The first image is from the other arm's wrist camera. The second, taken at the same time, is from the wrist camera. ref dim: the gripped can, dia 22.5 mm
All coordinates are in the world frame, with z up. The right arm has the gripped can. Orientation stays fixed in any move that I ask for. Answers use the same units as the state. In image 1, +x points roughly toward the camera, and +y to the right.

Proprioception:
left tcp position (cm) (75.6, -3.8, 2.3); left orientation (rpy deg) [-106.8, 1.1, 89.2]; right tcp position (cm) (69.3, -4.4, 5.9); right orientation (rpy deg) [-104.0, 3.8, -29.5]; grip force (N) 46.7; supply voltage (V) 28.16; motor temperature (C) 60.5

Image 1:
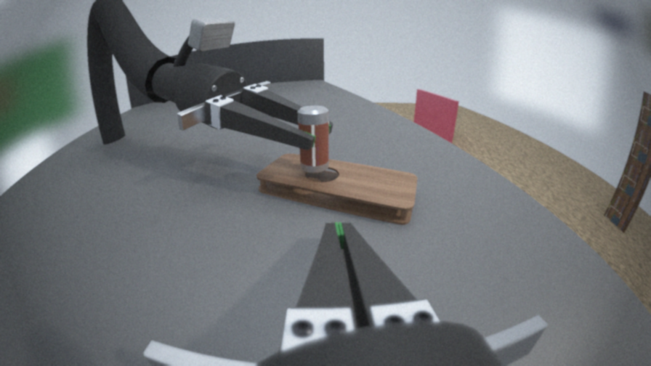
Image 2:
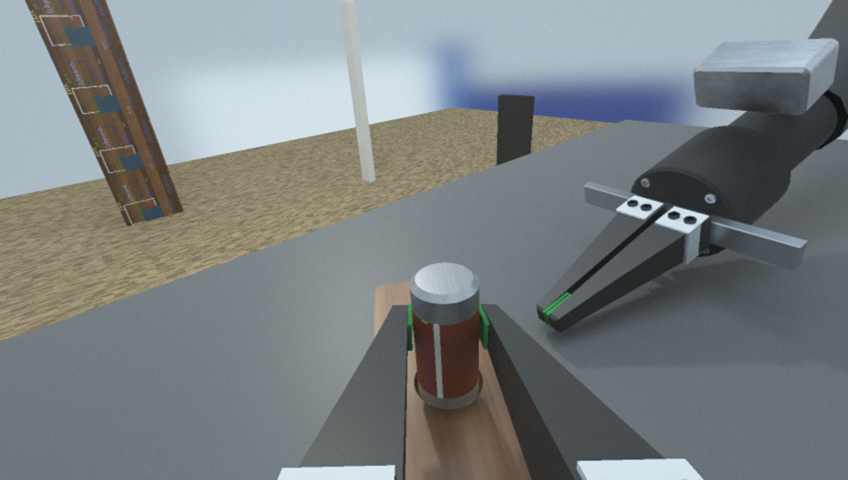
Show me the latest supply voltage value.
28.16 V
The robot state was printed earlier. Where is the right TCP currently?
(69.3, -4.4, 5.9)
